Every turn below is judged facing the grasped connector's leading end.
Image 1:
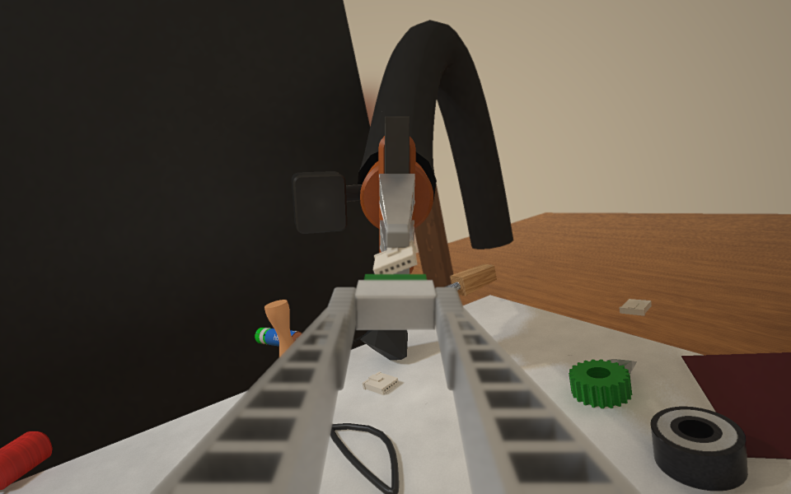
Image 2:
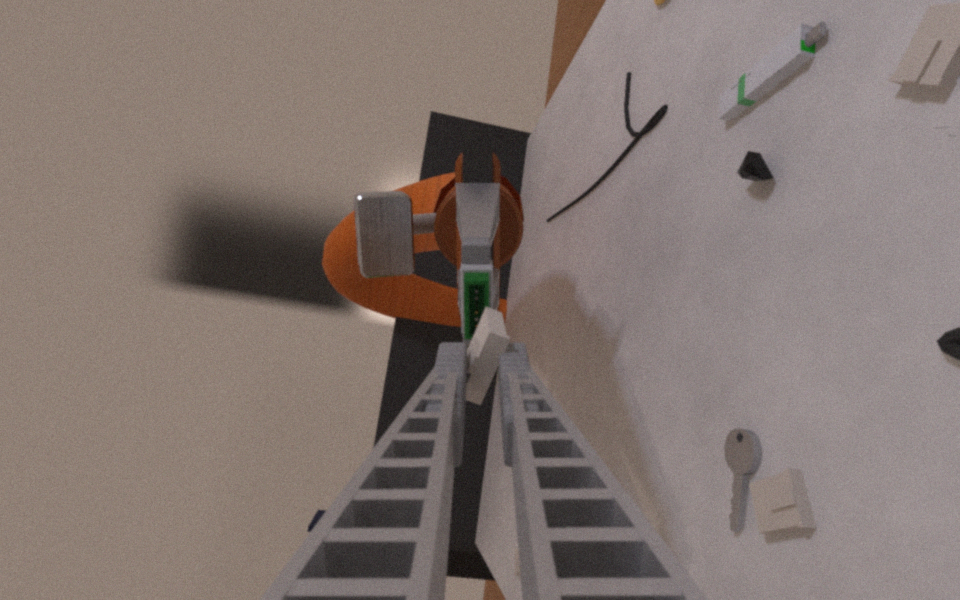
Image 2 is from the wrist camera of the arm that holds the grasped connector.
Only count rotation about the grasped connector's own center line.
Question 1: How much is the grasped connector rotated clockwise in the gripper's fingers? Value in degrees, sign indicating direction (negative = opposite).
-22
